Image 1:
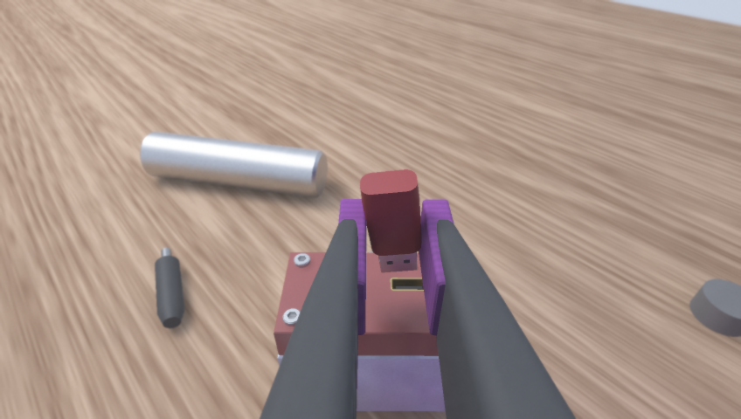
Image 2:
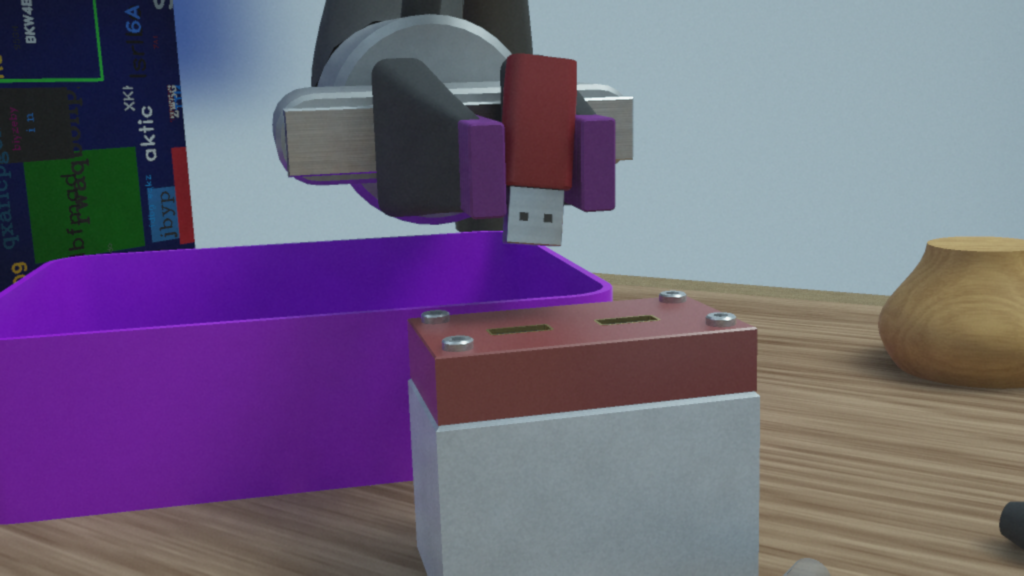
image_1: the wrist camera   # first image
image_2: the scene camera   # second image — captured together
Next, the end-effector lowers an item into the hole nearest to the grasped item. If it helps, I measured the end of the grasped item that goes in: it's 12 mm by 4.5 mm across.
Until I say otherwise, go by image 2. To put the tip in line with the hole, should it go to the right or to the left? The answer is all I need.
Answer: left

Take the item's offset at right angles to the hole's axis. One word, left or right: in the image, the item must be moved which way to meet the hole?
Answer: left

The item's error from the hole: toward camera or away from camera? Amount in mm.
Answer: Away from camera, 7 mm.

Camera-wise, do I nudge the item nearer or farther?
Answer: nearer

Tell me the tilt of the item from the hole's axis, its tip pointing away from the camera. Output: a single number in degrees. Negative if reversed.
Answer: -11

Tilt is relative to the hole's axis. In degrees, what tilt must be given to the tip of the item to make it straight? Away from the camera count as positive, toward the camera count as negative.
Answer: +11°

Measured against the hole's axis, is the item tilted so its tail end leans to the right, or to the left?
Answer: right

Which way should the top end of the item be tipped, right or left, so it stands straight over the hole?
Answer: It should be tipped left.

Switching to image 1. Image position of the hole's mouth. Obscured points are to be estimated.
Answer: (409,284)

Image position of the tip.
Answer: (399,266)

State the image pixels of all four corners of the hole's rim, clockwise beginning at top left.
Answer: (391,278), (425,279), (426,289), (392,289)

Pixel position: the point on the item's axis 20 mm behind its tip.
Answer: (394,228)

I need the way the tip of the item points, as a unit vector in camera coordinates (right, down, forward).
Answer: [0.12, 0.65, 0.75]

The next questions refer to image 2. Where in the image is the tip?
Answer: (531,244)

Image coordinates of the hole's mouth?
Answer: (519,329)

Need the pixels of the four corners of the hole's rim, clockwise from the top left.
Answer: (487,329), (545,324), (551,329), (493,334)

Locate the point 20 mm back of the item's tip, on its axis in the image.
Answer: (537,150)

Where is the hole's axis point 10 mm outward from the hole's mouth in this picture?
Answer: (518,282)

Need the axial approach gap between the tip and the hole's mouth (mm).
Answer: 17

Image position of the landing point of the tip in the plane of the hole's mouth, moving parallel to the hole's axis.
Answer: (534,321)

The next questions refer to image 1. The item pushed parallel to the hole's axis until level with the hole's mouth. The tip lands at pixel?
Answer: (396,298)

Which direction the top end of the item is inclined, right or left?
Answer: It is inclined to the left.

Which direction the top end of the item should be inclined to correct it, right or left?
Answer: It should be inclined to the right.
